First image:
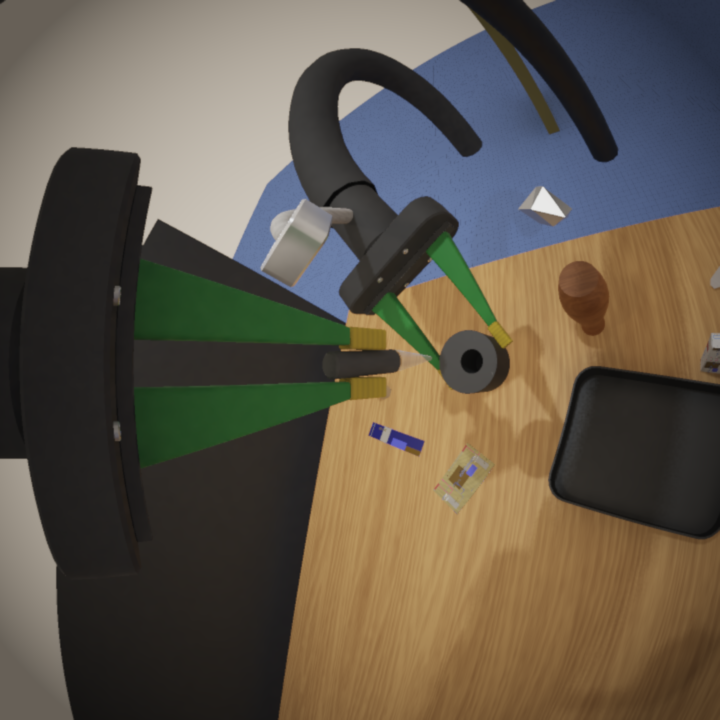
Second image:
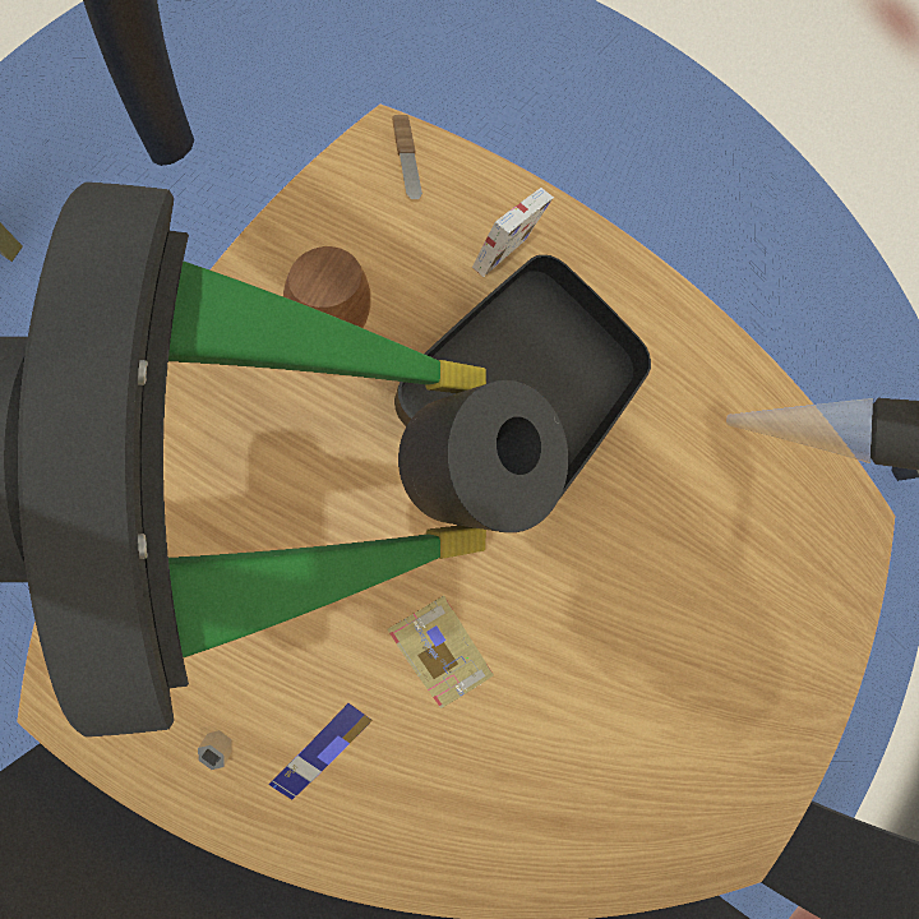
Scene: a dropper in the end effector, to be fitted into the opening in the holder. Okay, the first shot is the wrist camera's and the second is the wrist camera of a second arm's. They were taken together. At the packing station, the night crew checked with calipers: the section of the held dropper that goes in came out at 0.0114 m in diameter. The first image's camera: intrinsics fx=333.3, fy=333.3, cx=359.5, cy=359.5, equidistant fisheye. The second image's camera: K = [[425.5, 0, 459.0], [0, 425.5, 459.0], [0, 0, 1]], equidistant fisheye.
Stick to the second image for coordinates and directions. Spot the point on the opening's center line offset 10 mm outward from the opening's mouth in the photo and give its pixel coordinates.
[541, 443]
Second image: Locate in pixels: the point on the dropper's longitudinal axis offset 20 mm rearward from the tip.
[819, 426]
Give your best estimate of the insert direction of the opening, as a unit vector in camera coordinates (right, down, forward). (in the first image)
[0.66, 0.05, 0.75]
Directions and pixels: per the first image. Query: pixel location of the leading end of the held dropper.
[430, 358]
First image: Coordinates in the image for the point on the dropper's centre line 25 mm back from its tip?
[401, 360]
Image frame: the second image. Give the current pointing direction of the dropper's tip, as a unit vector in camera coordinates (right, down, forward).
[-0.53, -0.10, 0.84]
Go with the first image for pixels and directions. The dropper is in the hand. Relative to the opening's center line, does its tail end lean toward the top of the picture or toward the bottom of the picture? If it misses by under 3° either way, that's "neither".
Down
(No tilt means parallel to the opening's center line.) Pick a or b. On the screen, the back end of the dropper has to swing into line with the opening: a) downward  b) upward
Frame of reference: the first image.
b
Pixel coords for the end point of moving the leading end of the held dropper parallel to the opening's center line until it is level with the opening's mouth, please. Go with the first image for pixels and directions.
[474, 363]
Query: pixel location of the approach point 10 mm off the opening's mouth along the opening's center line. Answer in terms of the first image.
[466, 360]
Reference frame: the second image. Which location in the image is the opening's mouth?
[519, 445]
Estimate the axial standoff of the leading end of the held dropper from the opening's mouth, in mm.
66 mm
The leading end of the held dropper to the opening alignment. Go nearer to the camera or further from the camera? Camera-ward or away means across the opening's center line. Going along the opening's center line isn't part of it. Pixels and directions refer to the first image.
Further
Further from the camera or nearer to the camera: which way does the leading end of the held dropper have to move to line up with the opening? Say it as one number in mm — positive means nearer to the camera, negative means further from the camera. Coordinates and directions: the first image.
-2
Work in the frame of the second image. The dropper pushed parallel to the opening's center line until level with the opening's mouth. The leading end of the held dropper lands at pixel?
[525, 442]
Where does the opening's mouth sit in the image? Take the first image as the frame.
[471, 361]
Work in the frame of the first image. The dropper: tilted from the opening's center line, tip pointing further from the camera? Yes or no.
No
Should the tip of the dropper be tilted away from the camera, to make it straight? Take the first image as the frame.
Yes
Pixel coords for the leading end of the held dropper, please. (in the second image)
[728, 420]
